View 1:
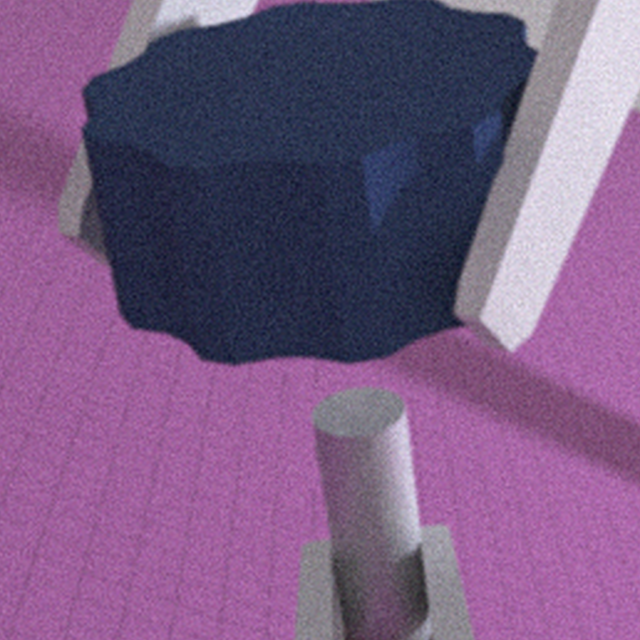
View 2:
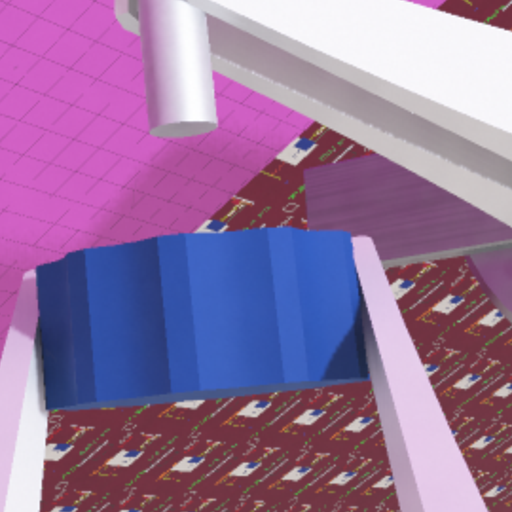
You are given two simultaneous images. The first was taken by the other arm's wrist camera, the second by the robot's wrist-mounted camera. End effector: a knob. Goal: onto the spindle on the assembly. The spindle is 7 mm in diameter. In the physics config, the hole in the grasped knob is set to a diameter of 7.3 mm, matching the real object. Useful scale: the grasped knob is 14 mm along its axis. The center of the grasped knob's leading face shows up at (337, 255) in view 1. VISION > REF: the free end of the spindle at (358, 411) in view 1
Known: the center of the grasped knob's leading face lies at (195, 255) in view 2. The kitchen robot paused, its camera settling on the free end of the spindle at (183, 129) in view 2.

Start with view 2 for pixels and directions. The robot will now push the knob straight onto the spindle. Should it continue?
Yes. It's lined up and straight, so push it straight on.
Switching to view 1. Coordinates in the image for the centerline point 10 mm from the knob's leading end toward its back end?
(319, 124)
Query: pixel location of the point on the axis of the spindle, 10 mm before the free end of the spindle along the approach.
(342, 293)
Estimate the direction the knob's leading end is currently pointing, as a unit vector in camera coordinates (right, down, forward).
[0.10, 0.87, 0.49]
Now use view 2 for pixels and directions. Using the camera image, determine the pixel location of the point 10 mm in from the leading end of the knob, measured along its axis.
(205, 357)
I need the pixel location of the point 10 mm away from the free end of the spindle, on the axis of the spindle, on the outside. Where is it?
(192, 226)
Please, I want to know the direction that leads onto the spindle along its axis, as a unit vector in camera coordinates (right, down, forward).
[-0.09, -0.97, 0.23]
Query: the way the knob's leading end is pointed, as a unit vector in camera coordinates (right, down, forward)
[-0.09, -0.97, 0.23]
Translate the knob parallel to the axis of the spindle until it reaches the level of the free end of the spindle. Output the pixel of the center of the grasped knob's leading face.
(183, 129)
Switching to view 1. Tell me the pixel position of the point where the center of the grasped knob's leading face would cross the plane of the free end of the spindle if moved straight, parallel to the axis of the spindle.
(358, 411)
